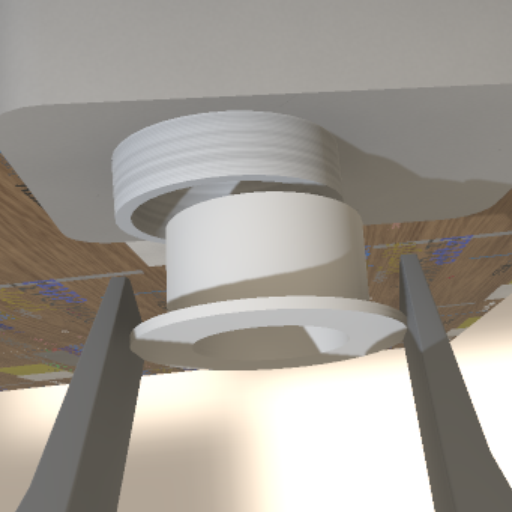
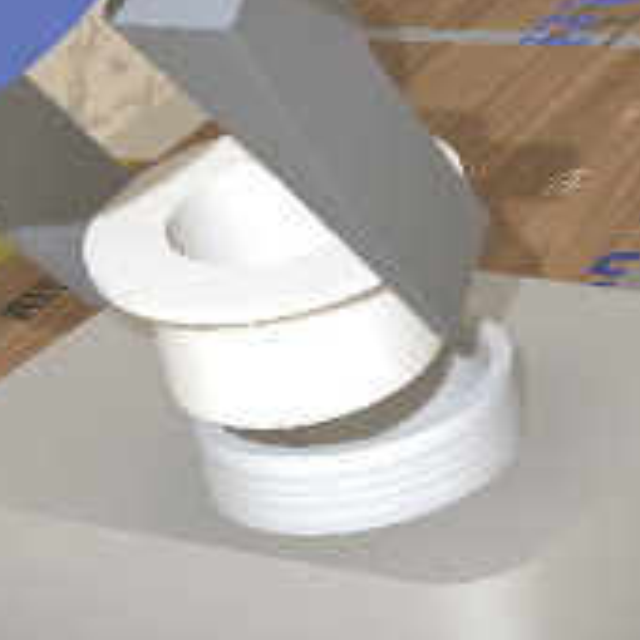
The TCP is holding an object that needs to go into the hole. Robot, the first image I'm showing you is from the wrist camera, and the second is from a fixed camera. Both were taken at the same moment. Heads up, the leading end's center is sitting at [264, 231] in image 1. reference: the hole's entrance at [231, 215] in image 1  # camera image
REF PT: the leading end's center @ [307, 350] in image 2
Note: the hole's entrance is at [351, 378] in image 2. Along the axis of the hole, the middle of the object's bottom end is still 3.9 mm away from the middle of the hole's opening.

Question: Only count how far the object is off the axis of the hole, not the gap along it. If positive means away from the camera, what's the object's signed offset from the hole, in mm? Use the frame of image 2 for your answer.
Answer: +3.4 mm
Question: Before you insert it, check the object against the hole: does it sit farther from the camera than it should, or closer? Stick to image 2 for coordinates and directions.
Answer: Farther
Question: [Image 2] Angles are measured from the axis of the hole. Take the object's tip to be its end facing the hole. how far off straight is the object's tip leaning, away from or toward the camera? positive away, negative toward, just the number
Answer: +5°
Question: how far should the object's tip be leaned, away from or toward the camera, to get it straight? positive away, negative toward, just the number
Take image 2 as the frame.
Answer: -5°
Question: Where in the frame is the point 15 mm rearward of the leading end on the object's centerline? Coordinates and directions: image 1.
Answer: [269, 306]
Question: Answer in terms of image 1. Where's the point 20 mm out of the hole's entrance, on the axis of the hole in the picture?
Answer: [240, 316]
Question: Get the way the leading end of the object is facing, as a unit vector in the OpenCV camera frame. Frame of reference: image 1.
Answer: [-0.07, -0.96, 0.27]
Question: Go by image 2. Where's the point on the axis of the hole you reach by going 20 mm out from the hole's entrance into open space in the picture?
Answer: [324, 246]
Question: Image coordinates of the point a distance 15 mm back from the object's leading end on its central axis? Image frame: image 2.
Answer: [285, 256]
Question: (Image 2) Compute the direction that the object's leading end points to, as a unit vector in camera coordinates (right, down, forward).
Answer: [0.12, 0.89, 0.44]
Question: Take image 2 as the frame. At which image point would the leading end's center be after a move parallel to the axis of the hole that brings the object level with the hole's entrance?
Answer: [312, 375]
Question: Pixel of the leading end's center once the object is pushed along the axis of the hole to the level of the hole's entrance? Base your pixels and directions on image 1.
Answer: [263, 212]
